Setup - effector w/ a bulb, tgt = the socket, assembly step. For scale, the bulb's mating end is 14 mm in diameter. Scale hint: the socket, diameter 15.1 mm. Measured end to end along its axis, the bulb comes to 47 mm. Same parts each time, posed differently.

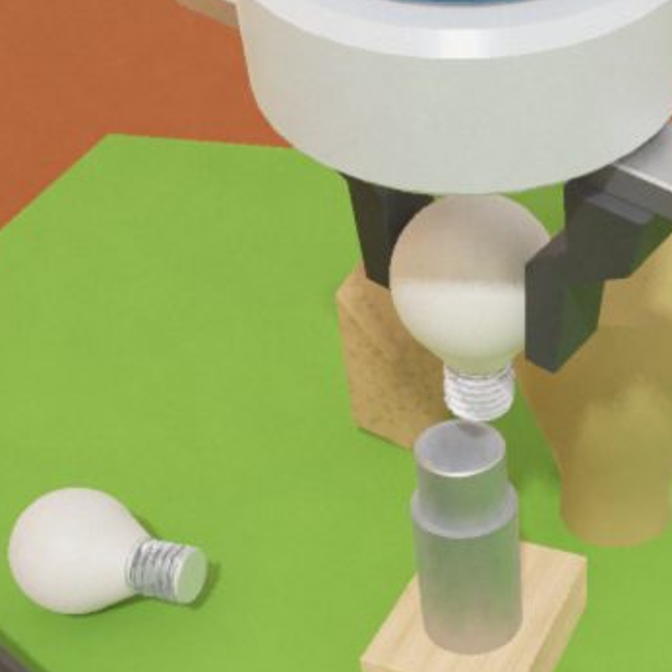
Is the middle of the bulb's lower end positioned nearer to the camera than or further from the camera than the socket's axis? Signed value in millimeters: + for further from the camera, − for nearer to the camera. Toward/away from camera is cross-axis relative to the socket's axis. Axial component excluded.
3
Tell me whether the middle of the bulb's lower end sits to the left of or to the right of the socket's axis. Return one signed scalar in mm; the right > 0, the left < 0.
5
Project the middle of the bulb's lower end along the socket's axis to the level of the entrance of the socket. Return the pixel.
(481, 434)

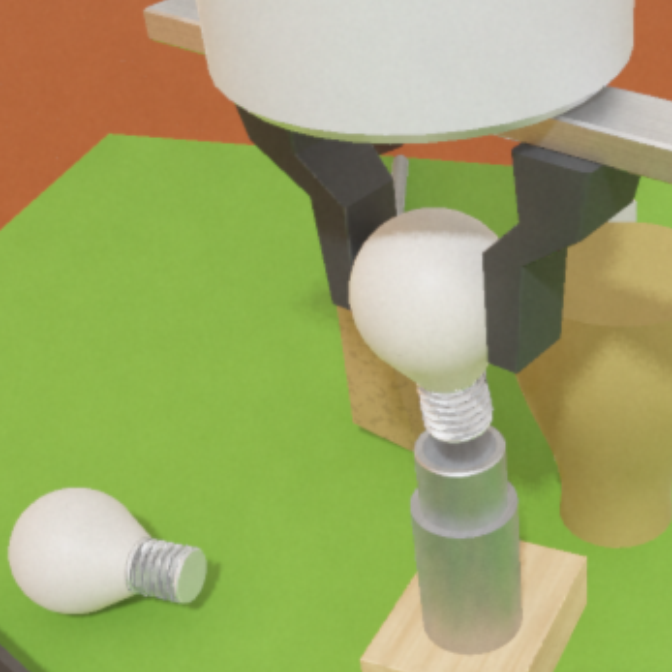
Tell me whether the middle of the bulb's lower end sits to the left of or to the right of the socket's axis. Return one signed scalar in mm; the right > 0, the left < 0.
0
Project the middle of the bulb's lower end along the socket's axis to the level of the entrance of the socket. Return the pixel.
(461, 445)

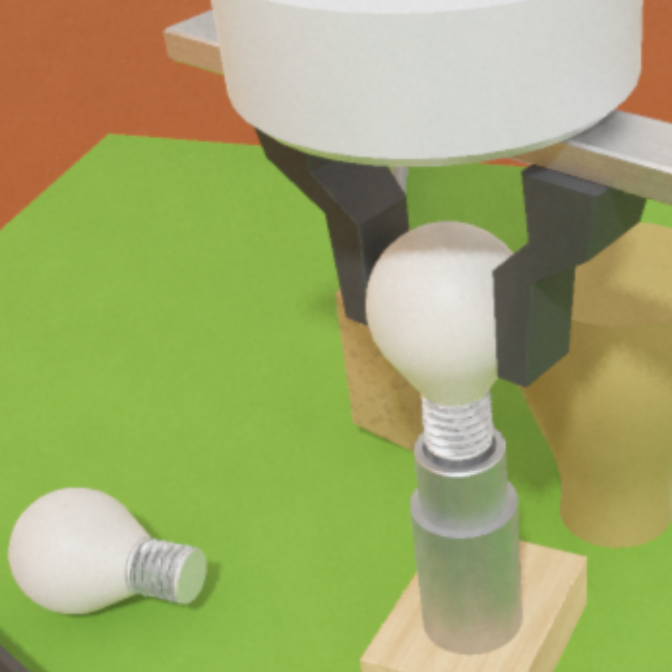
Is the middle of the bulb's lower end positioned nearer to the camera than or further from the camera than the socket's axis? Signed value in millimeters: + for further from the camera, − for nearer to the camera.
0
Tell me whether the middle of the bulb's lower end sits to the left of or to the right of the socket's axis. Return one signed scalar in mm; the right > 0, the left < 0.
0
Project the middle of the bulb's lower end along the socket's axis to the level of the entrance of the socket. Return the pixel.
(459, 445)

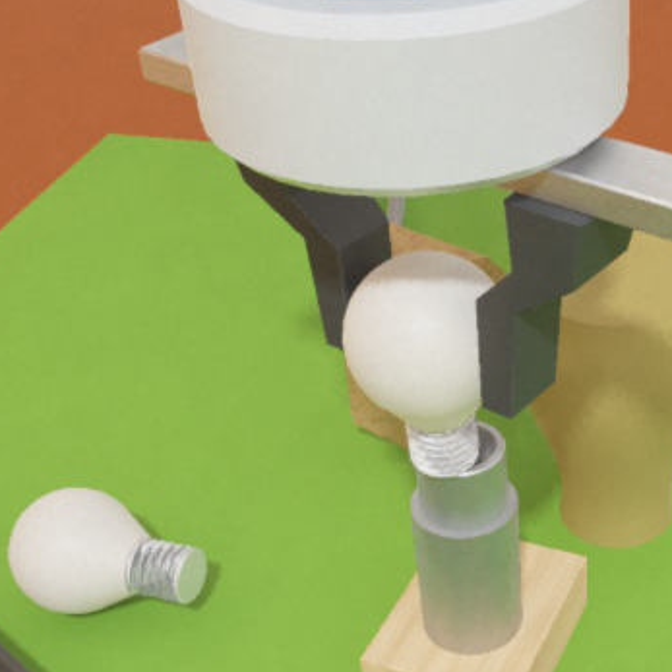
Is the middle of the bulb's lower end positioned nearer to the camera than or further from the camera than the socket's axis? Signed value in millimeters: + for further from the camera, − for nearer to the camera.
-4
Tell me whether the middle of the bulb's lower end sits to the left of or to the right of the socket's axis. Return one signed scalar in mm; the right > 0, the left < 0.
-3
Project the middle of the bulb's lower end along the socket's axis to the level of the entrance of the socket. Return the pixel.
(445, 458)

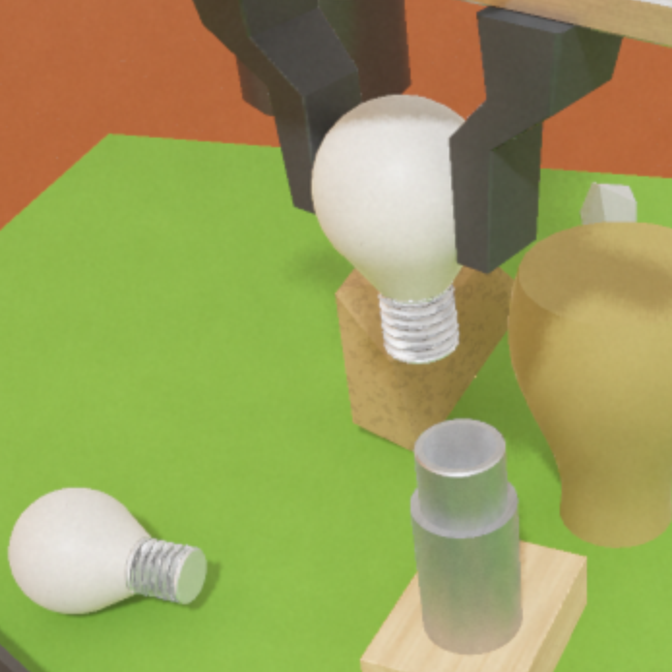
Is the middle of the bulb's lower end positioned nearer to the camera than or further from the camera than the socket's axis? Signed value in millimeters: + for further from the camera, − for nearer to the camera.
-5
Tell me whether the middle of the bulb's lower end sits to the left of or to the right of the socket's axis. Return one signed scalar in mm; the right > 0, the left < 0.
-6
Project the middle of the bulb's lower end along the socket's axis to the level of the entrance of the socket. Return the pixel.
(433, 464)

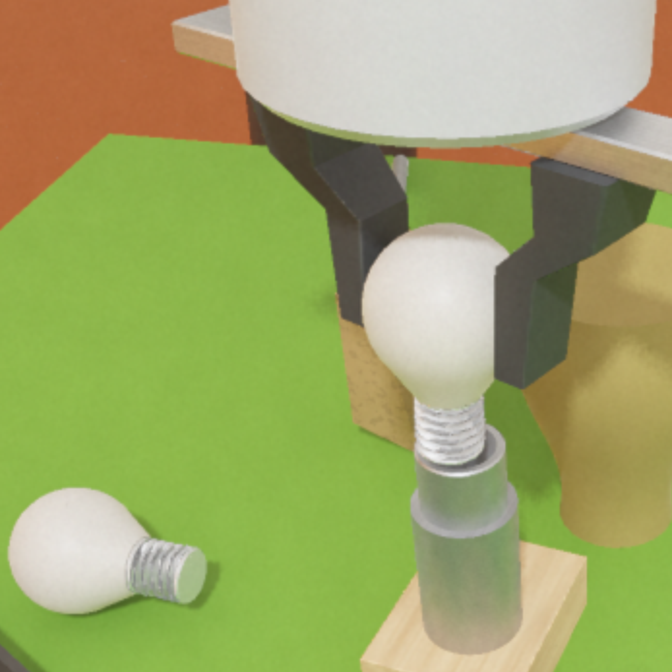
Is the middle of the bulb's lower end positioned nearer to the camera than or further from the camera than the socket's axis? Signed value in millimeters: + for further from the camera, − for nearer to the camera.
-2
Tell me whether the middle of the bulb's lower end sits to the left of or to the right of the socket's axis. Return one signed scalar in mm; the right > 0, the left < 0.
-2
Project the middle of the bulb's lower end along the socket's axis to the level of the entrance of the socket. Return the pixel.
(451, 453)
